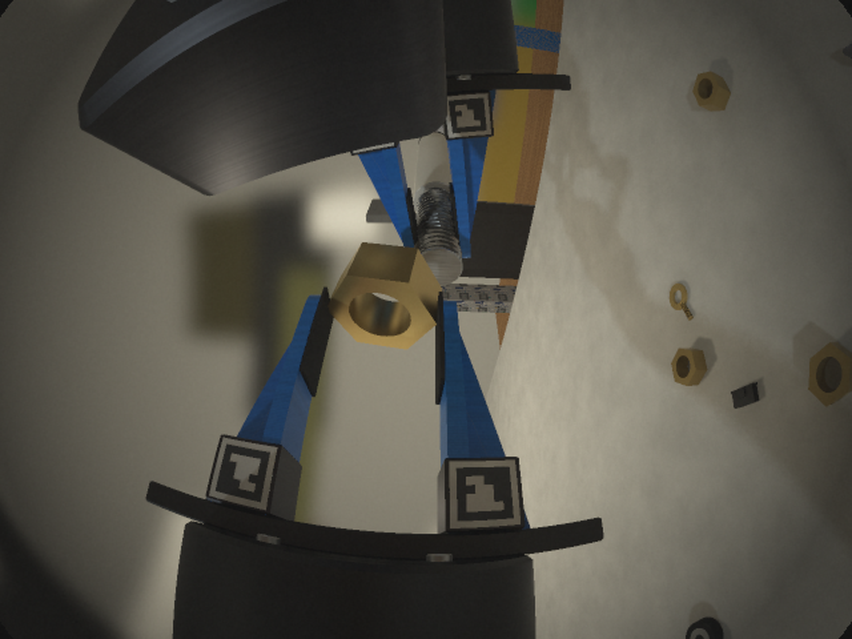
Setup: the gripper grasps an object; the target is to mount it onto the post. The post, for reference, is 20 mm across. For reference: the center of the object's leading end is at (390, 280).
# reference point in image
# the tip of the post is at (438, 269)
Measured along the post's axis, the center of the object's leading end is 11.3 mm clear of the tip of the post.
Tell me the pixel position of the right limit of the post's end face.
(461, 270)
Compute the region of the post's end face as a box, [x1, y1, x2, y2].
[414, 250, 461, 286]
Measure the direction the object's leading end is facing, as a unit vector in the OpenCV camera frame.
[0.13, -0.74, 0.66]
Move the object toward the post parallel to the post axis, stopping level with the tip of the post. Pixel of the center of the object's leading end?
(393, 261)
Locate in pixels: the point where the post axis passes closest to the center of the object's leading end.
(438, 289)
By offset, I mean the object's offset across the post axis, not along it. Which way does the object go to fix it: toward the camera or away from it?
Away from the camera, 2.8 mm.
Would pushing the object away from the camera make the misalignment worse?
No
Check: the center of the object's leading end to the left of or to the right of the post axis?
Left
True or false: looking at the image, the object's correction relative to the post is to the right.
True
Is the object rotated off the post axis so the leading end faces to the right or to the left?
Right
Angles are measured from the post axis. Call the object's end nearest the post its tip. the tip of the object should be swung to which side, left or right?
left
